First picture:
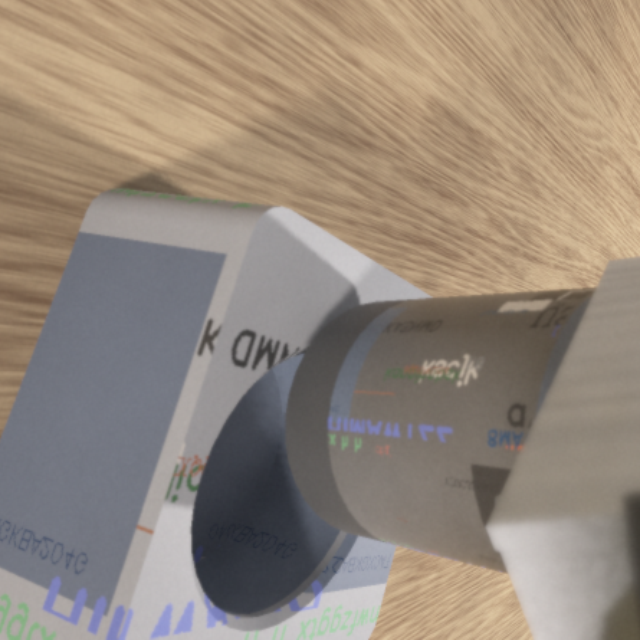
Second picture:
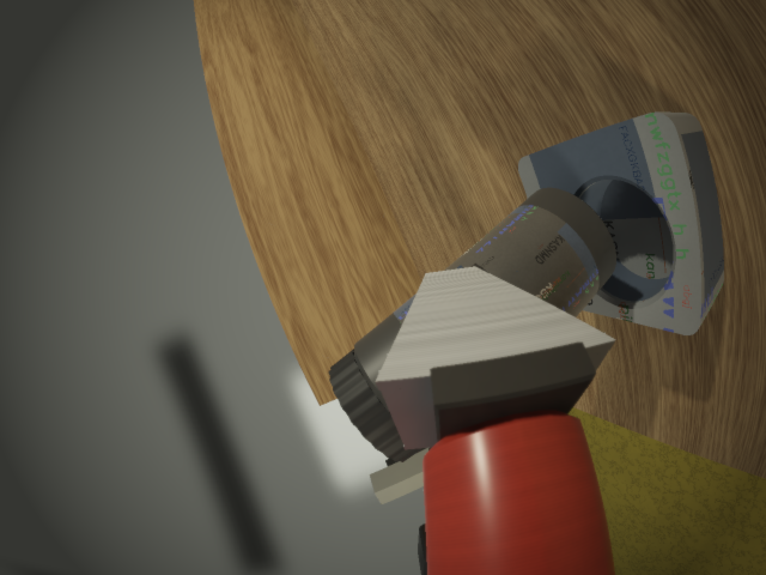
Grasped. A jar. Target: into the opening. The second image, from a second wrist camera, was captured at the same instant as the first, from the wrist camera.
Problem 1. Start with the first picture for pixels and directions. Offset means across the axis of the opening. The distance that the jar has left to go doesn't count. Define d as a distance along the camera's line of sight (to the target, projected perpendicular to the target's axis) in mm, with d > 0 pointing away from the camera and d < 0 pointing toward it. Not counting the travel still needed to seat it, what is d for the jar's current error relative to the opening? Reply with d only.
6.7
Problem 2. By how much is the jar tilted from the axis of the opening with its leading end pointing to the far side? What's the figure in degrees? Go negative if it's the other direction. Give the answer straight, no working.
+18
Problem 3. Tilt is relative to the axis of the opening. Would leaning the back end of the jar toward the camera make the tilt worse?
Yes
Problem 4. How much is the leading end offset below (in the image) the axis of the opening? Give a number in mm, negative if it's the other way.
-18.1
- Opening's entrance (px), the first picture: x=303, y=483
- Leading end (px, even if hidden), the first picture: x=378, y=415
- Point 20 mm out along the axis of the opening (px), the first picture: x=381, y=506
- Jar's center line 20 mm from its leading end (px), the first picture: x=442, y=421
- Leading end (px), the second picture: x=572, y=234
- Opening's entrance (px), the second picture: x=615, y=245
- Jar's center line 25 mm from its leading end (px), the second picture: x=539, y=268
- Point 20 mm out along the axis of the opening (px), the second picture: x=592, y=260
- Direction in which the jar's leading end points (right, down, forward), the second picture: [0.77, -0.63, 0.01]
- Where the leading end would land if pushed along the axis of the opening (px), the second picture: x=583, y=228
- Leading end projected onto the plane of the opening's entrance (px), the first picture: x=346, y=407
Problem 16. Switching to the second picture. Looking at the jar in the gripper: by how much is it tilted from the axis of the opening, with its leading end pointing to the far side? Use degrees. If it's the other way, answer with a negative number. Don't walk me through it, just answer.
-12
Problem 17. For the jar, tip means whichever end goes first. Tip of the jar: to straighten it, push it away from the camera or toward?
Away
